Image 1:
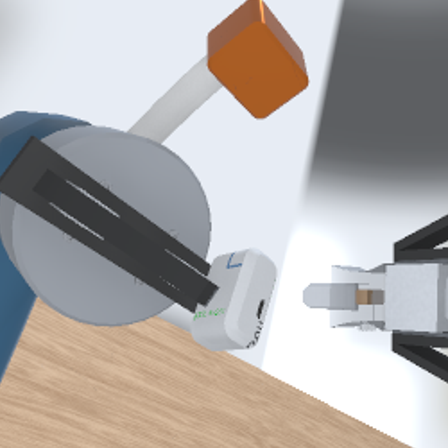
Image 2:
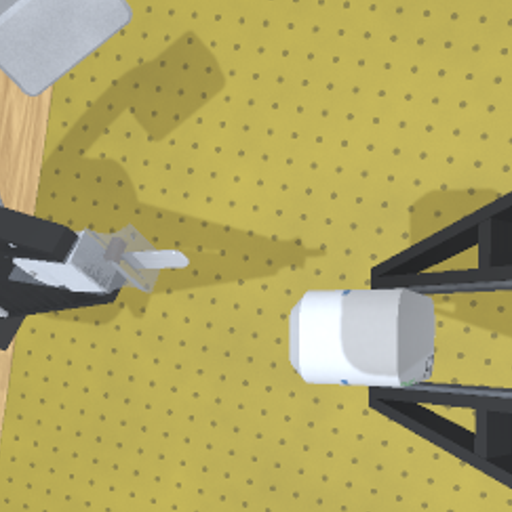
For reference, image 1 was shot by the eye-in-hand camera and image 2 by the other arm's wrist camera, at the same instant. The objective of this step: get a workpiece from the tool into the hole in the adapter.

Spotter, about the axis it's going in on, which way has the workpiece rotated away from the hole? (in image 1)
Counterclockwise
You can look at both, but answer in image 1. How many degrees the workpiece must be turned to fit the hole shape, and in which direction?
28° clockwise
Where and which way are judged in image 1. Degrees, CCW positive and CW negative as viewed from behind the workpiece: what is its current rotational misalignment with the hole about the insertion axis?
28°
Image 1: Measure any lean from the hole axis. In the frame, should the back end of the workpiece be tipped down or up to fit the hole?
up
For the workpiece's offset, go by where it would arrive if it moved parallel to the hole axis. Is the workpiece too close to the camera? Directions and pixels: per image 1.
Yes.
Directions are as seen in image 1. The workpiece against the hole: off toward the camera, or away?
toward the camera
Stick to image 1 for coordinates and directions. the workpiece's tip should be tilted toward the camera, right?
yes
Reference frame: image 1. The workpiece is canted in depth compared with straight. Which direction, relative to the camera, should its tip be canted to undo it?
Toward the camera
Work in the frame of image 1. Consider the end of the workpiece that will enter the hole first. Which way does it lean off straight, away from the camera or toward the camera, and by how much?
Away from the camera, 5°
